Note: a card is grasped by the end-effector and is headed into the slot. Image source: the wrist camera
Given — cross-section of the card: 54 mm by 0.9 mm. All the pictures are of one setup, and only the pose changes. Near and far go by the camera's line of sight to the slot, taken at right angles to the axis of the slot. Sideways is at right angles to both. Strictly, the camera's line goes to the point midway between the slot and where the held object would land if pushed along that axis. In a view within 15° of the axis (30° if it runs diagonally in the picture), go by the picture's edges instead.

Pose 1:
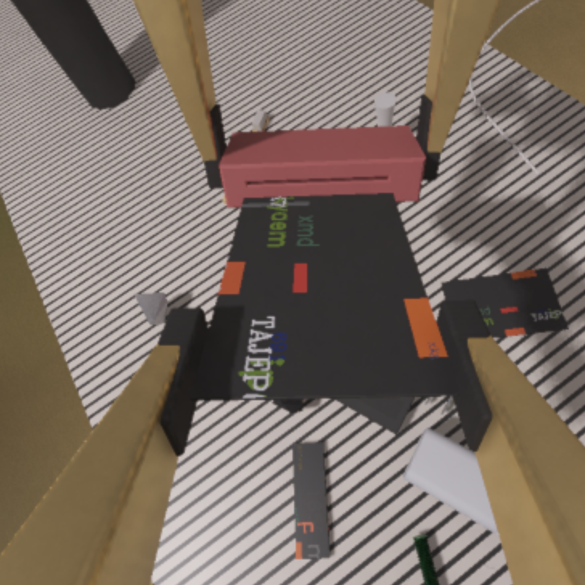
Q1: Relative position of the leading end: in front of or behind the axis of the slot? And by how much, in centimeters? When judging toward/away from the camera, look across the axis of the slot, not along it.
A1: 0.00 cm
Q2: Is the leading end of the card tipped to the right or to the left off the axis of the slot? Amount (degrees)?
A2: 0°
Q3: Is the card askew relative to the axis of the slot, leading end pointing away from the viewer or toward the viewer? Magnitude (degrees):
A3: 0°
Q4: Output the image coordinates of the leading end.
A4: (317, 196)
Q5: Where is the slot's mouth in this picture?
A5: (317, 181)
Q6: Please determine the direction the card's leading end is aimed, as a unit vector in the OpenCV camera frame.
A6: [0.01, -0.65, 0.76]

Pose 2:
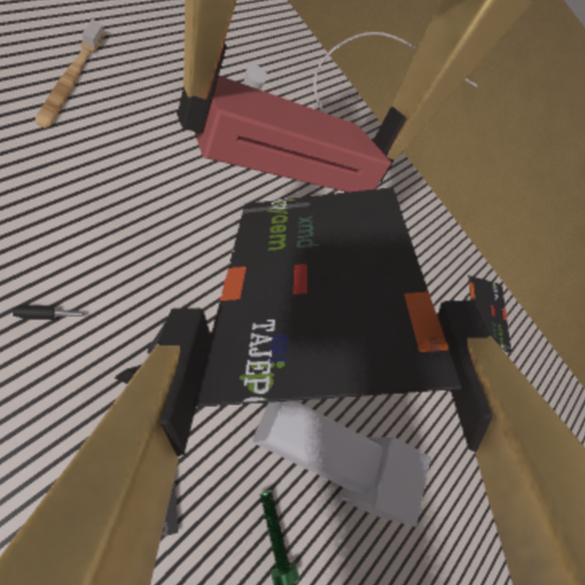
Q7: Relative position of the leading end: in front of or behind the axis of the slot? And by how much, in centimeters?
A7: 0.26 cm behind
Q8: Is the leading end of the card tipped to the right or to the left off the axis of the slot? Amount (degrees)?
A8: 13° right
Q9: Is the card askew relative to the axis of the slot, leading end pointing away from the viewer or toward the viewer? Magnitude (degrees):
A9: 18° away
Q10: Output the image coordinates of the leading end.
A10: (317, 196)
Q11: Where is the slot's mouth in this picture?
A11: (304, 157)
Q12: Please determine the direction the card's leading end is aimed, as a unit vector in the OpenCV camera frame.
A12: [0.01, -0.65, 0.76]

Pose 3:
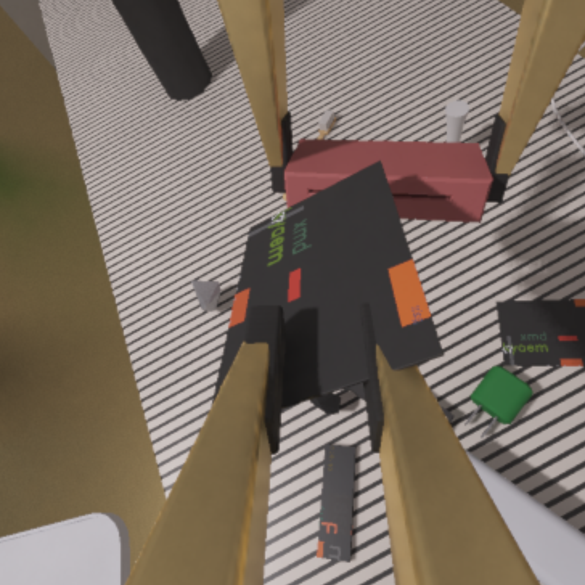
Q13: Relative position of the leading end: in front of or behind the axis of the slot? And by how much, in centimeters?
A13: 0.17 cm in front
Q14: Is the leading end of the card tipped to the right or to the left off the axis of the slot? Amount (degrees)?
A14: 9° left
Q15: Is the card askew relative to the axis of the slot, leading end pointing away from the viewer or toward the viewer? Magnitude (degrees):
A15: 2° away
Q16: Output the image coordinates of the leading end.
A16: (311, 196)
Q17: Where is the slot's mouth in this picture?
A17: (378, 195)
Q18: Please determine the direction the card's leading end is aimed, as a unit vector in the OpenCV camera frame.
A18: [0.01, -0.65, 0.76]

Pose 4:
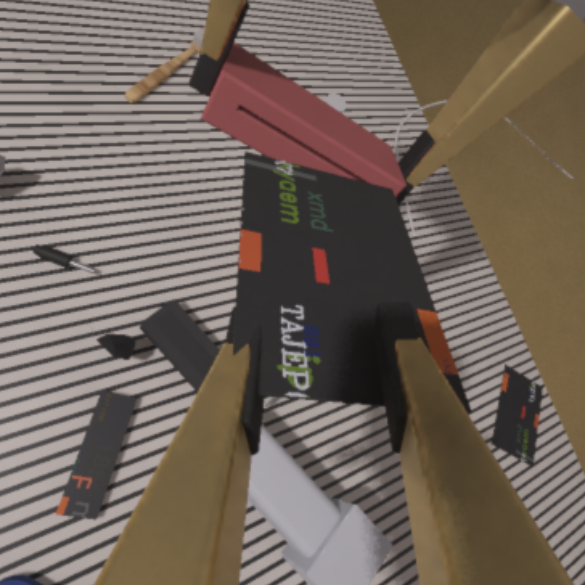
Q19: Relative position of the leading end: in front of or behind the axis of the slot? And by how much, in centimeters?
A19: 0.35 cm behind
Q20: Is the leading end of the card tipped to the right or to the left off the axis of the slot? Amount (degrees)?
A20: 2° left
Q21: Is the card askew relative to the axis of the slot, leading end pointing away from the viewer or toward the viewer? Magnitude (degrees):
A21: 5° toward
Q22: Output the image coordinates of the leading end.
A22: (322, 171)
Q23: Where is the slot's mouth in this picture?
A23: (308, 149)
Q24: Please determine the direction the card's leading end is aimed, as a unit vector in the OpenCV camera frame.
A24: [-0.07, -0.75, 0.66]

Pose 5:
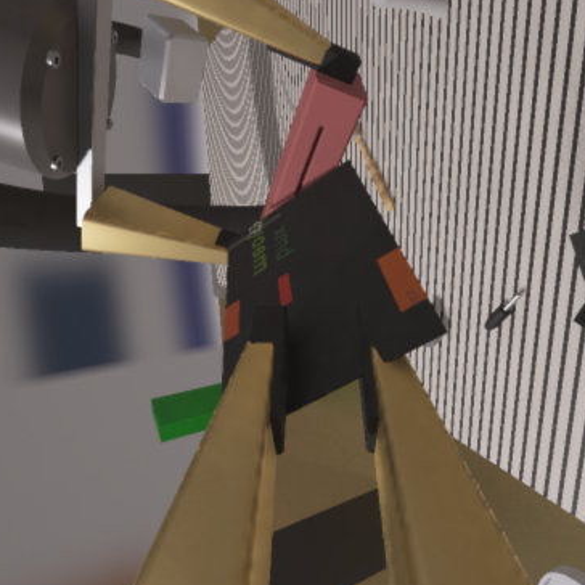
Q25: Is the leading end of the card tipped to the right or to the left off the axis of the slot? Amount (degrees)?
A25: 8° left
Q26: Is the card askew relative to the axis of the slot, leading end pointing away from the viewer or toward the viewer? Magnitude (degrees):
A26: 3° away
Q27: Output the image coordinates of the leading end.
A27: (286, 202)
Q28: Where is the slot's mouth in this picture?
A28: (296, 196)
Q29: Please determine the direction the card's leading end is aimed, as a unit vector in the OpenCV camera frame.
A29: [-0.13, -0.62, 0.78]

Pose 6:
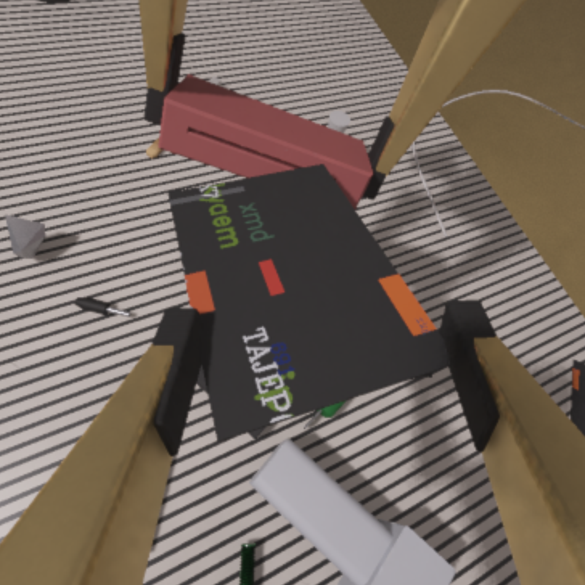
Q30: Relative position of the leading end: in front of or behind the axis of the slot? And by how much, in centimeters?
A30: 0.31 cm behind
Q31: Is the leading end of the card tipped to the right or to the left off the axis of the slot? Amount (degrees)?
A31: 21° left
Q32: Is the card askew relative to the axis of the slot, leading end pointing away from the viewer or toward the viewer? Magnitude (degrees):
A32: 3° toward
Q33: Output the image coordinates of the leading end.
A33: (248, 178)
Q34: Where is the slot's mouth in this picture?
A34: (264, 156)
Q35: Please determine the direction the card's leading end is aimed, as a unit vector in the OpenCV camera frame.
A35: [-0.33, -0.71, 0.62]

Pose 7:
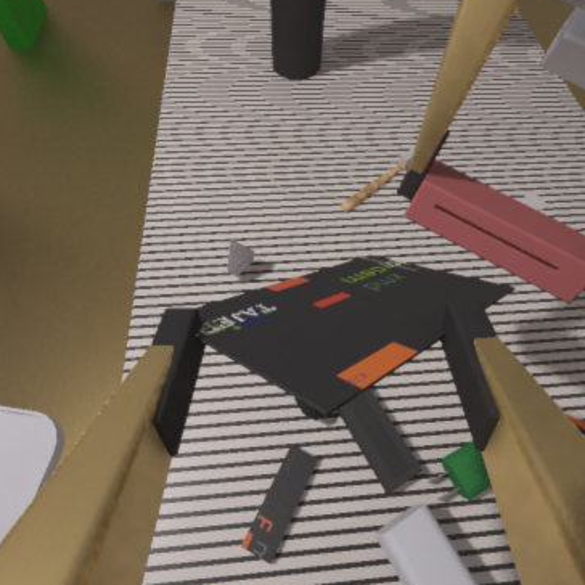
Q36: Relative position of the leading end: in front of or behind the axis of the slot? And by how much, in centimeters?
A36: 0.20 cm in front
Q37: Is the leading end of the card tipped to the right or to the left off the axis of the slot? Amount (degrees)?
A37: 22° right
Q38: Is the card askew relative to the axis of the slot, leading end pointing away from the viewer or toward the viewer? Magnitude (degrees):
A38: 11° away
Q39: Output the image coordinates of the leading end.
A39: (433, 270)
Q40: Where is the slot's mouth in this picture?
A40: (495, 238)
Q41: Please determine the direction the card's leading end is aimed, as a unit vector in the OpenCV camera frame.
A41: [0.70, -0.24, 0.67]

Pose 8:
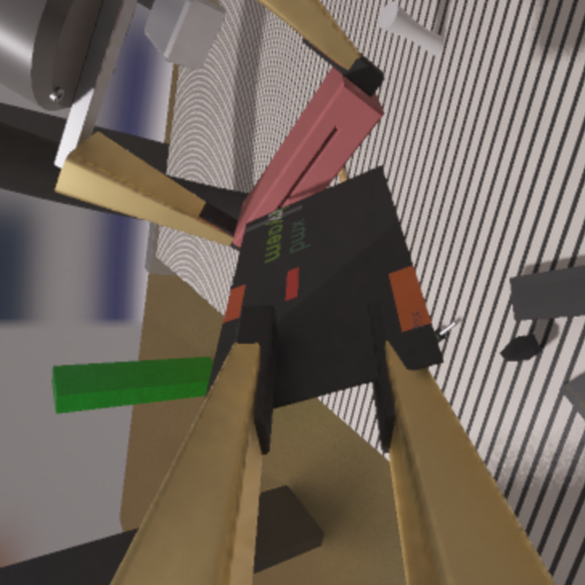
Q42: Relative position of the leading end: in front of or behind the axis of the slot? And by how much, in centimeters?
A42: 0.24 cm in front
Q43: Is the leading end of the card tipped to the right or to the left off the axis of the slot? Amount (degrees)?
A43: 0°
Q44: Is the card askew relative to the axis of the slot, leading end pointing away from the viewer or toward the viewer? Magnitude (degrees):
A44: 0°
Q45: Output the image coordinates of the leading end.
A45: (310, 196)
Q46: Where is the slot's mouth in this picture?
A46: (294, 188)
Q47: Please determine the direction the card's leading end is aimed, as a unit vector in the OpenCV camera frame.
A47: [0.01, -0.65, 0.76]
